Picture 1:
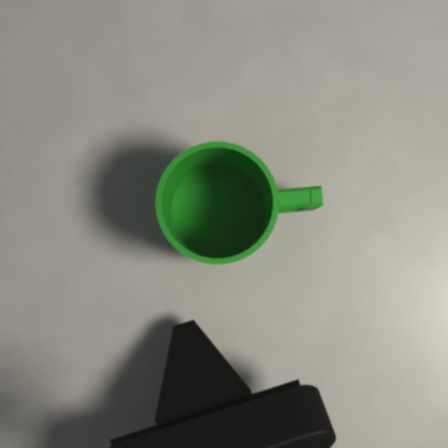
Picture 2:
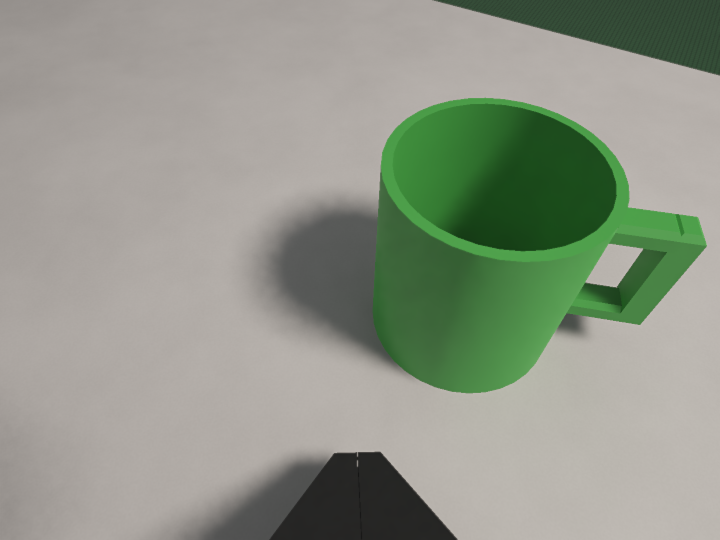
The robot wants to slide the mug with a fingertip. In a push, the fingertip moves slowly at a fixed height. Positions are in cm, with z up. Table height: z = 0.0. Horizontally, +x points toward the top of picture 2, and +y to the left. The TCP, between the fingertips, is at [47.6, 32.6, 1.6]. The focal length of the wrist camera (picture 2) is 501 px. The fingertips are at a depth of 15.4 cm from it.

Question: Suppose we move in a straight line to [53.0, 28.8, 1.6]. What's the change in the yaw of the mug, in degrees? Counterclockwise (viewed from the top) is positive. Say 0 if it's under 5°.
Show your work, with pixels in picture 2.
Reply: The push goes from [357, 475] to [459, 325].
In picture 2, it goes mostly up.
The center of mass is at [490, 265]. Projected to the push's height, it's at [480, 293].
The push's line passes through the center of mass.
Pushing up, through the center of mass, slides it with almost no turn.
Answer: 0

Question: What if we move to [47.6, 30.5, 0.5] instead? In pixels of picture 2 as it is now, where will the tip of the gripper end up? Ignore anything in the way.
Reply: [422, 485]

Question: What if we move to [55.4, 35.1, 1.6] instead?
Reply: [296, 273]

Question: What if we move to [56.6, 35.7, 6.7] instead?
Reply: [269, 153]
